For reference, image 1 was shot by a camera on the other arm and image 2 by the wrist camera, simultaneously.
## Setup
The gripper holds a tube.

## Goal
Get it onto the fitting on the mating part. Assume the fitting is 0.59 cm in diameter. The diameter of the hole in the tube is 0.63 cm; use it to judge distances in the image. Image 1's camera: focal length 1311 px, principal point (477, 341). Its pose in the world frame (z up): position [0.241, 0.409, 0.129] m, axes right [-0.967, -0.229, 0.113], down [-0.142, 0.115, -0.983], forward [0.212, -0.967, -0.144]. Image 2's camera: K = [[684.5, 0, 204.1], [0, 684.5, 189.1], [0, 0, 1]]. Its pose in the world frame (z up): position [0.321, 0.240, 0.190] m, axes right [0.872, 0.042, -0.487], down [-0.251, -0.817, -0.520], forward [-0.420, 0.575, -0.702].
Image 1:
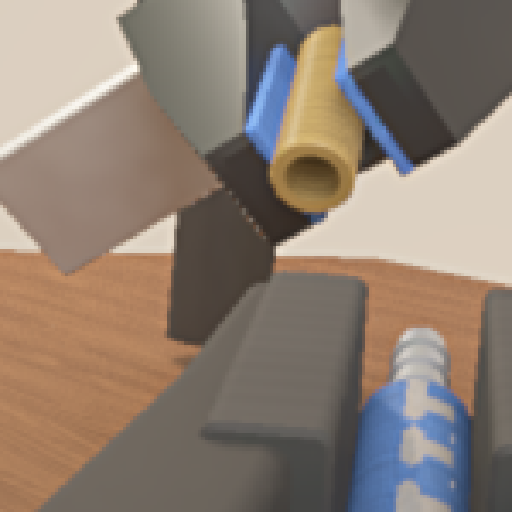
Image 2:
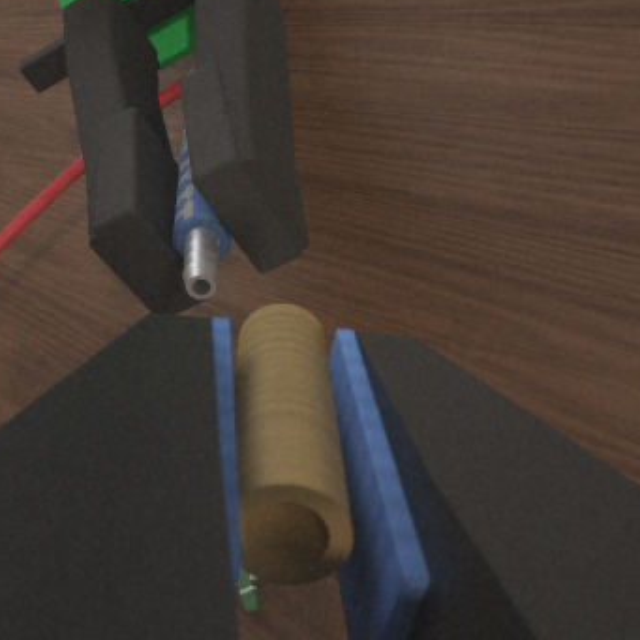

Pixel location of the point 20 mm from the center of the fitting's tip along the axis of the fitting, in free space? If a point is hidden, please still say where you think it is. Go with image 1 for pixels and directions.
(429, 252)

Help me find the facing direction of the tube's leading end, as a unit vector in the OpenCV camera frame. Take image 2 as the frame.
[0.09, -0.33, 0.94]

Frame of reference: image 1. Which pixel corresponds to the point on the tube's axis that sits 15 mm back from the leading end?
(327, 109)

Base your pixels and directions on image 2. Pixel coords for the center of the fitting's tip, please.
(201, 287)

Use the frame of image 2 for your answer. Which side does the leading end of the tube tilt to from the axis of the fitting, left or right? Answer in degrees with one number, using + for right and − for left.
4

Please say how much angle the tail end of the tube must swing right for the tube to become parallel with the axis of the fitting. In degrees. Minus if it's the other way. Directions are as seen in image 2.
4

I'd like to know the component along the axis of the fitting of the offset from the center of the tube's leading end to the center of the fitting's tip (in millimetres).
25.6

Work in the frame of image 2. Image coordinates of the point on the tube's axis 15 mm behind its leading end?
(284, 430)

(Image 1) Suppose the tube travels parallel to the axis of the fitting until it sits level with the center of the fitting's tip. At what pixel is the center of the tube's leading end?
(282, 290)

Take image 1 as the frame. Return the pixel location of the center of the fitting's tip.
(421, 347)

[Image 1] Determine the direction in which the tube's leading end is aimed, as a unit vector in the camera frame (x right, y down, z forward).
[-0.02, 0.65, -0.76]

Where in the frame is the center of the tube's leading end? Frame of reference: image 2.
(282, 340)

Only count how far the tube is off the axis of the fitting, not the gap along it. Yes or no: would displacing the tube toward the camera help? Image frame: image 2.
No

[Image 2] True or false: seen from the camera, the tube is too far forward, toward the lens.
True

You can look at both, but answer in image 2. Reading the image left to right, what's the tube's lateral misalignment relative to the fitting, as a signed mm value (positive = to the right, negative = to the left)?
+10.0 mm

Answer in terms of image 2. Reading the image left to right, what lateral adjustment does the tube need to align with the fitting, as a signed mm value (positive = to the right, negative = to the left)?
-10.0 mm

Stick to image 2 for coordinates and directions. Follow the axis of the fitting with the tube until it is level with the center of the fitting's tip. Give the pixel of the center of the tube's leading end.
(265, 223)

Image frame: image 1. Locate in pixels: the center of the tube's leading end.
(312, 178)

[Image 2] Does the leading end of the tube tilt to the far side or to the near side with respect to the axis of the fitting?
far side
